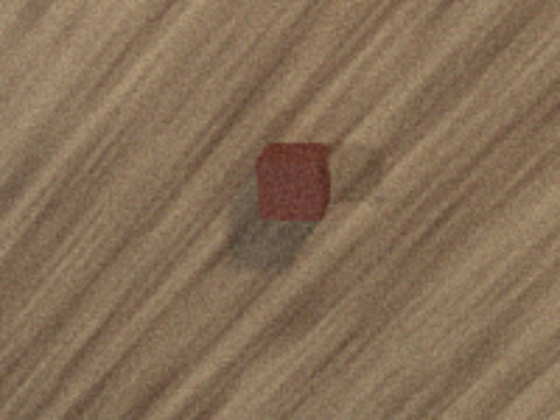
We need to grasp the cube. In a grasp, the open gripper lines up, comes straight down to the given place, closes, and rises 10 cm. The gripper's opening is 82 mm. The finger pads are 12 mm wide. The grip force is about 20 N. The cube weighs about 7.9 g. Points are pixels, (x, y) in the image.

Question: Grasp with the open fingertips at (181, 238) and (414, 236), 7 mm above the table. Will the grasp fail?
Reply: Yes.
